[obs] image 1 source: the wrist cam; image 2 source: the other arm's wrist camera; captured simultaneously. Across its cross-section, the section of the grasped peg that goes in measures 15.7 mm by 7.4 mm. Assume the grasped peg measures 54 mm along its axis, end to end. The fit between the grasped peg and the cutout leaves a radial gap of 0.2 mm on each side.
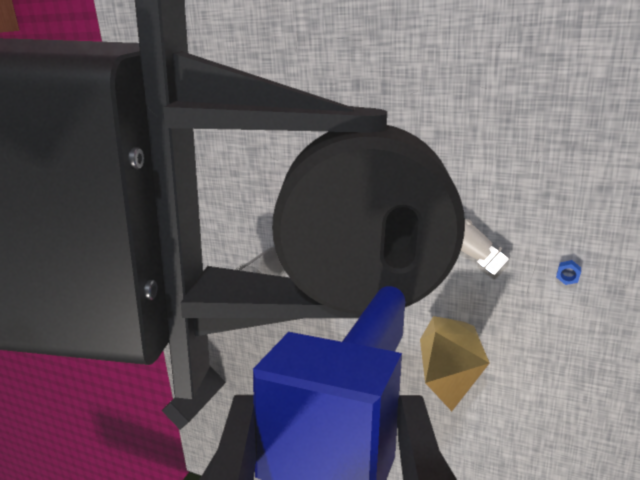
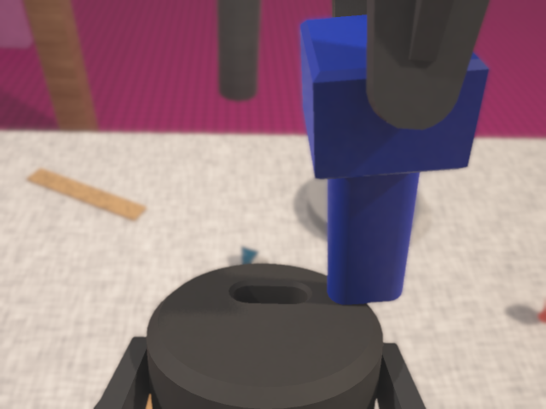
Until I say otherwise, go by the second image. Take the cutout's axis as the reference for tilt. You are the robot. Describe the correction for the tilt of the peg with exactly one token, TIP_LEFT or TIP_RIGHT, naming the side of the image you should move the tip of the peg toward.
TIP_LEFT

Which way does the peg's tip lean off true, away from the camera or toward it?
Away

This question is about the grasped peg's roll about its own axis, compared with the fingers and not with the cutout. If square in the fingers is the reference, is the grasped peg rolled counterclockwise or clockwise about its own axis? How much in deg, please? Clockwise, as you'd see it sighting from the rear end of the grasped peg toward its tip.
1° clockwise

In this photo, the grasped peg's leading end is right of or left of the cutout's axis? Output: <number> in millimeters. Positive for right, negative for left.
19.7

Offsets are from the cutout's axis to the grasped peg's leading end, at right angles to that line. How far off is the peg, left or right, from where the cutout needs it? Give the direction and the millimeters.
19.7 mm right
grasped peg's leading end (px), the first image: (389, 315)
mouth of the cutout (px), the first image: (401, 240)
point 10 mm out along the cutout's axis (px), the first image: (404, 258)
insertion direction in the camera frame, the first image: [0.05, -0.40, 0.92]
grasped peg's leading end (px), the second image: (364, 290)
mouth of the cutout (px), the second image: (270, 291)
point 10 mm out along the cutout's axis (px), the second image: (271, 249)
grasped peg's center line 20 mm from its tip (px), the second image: (369, 217)
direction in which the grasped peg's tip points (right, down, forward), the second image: [0.07, 0.78, 0.62]
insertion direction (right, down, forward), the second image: [-0.03, 0.93, 0.36]
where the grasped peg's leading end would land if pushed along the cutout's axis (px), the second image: (363, 297)
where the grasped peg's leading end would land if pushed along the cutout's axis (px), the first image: (389, 311)
